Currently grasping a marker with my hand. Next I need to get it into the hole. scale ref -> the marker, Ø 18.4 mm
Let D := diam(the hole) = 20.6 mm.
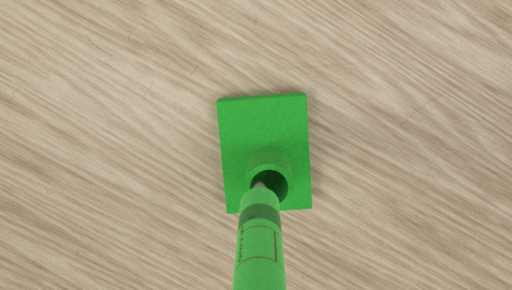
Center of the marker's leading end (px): (259, 182)
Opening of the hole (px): (269, 188)
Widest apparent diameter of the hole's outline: 38 px
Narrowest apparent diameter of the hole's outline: 37 px
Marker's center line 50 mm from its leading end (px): (259, 234)
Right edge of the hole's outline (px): (288, 188)
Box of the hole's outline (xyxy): [249, 169, 288, 206]
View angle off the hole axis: 18°
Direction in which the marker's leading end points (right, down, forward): [0.01, -0.35, 0.94]
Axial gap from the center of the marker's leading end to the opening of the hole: 4.4 mm
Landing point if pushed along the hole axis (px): (259, 179)
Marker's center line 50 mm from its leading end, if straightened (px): (257, 218)
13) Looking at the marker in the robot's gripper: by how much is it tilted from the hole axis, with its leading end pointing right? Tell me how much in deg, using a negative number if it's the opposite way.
-1
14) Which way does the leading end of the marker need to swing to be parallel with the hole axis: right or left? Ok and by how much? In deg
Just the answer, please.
Right, 1°
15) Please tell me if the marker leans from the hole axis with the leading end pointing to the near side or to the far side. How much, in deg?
Near side, 8°
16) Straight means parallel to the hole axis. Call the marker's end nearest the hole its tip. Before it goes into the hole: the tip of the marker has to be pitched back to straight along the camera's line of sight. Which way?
Away from the lens
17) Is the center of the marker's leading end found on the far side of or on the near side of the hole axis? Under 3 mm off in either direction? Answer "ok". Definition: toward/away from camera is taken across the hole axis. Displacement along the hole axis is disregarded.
Near side
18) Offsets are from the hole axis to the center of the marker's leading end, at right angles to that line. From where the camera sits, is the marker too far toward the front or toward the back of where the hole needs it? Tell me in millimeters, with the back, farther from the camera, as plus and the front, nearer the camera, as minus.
-4.5 mm
